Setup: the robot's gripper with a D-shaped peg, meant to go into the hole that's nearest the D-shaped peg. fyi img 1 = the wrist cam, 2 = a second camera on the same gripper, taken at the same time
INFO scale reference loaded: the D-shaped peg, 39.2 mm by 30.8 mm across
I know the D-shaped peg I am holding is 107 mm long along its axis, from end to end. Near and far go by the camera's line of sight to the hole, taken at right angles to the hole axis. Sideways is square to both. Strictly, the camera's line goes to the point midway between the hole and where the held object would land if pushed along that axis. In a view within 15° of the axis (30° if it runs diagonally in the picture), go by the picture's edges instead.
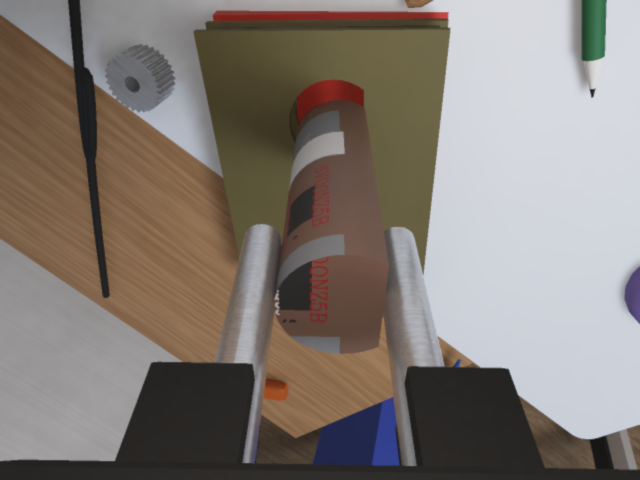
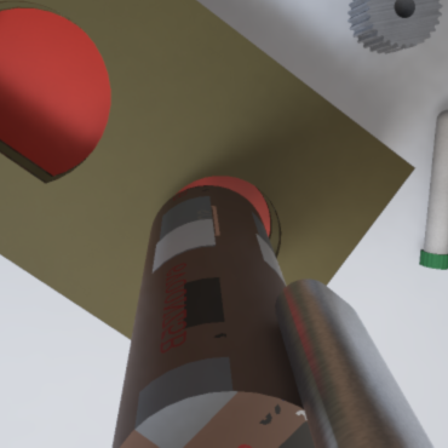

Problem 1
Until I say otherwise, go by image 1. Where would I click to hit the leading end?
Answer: (338, 141)

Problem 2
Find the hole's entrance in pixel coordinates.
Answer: (335, 126)

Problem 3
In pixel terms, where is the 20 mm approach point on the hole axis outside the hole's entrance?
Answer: (329, 145)

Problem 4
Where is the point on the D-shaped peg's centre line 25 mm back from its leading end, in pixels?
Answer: (339, 167)

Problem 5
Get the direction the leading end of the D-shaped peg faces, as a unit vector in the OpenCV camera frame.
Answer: [0.01, -0.61, 0.79]

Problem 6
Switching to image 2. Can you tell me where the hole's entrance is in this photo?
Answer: (219, 237)

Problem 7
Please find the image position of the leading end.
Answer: (207, 240)

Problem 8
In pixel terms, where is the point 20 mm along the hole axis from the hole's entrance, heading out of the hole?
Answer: (227, 254)

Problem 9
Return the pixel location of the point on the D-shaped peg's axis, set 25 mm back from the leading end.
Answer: (210, 272)

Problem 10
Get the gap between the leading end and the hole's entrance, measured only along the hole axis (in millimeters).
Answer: 6.6

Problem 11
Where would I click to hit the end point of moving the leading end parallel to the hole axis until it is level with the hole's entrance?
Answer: (205, 236)

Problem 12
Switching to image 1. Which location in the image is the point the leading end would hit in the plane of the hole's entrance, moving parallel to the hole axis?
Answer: (340, 135)

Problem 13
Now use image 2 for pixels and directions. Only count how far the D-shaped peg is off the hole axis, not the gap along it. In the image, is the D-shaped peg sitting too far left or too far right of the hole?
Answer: Left

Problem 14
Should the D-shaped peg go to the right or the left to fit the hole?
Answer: It should go to the right.

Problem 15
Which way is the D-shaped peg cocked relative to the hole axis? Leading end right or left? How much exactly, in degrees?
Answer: 7.0° right

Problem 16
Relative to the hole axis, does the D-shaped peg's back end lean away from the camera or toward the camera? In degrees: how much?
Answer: 4.4° away

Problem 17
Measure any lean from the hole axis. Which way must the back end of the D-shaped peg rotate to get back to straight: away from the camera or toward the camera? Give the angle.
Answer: Toward the camera, 4.4°

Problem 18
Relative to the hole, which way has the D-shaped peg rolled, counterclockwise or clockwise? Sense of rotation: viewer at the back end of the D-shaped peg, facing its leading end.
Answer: Clockwise

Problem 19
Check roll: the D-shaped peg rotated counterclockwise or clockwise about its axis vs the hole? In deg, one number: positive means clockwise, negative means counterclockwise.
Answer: 3.6

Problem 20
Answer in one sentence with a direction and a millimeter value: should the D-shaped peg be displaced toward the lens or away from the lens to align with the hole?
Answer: It should be displaced 2.7 mm away from the lens.

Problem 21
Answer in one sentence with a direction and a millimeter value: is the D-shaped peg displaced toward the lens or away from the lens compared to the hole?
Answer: It is displaced 2.7 mm toward the lens.

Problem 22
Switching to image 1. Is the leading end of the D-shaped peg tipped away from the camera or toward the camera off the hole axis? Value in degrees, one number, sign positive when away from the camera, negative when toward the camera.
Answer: 2.9
